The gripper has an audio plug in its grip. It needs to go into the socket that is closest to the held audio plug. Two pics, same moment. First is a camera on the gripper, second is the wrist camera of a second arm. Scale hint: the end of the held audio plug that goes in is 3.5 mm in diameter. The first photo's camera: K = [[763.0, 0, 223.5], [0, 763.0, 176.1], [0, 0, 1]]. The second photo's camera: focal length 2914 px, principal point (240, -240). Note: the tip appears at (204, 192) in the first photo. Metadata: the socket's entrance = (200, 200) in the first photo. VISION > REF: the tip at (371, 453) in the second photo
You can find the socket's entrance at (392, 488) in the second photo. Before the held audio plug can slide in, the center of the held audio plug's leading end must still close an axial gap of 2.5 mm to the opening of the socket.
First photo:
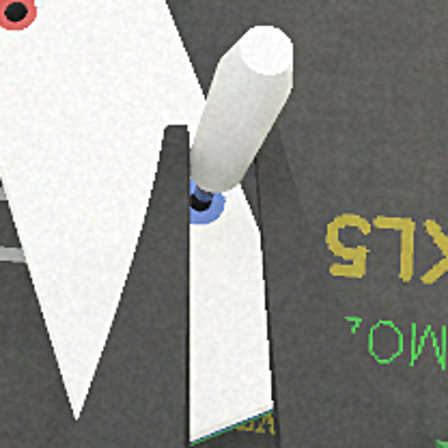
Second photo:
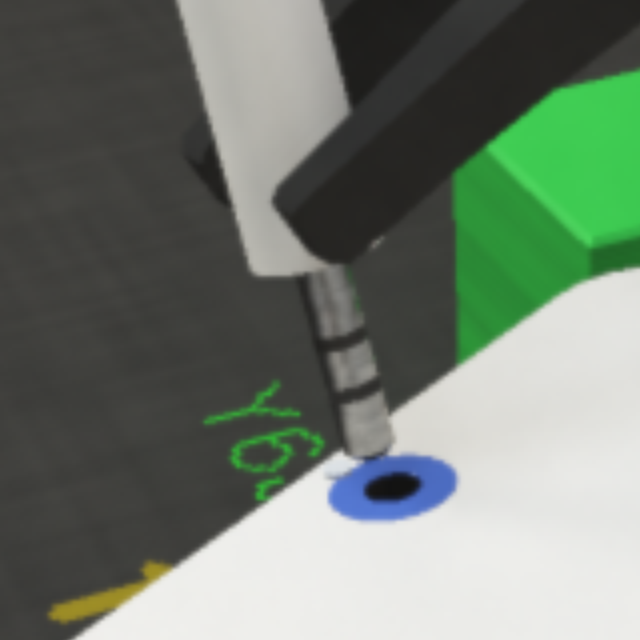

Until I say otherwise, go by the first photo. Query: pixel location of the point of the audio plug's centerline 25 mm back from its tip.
(227, 138)

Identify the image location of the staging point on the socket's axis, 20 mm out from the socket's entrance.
(195, 163)

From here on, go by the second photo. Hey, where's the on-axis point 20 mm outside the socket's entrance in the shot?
(343, 206)

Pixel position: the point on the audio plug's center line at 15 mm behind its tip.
(312, 236)

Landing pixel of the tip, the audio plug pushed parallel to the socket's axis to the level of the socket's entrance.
(377, 488)

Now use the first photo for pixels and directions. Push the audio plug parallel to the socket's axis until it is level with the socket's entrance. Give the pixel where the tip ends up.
(204, 196)

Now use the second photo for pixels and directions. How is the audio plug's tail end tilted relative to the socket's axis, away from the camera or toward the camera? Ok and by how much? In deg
Away, 8.2 deg

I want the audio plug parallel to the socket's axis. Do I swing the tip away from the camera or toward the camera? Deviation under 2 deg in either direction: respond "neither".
Away

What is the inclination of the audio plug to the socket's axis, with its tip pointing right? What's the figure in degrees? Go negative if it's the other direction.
+4.9

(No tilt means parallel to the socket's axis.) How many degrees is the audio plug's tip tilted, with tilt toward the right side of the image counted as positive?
4.9°

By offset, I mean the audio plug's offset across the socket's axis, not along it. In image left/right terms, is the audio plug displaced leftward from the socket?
Yes

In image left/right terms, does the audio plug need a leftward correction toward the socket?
No
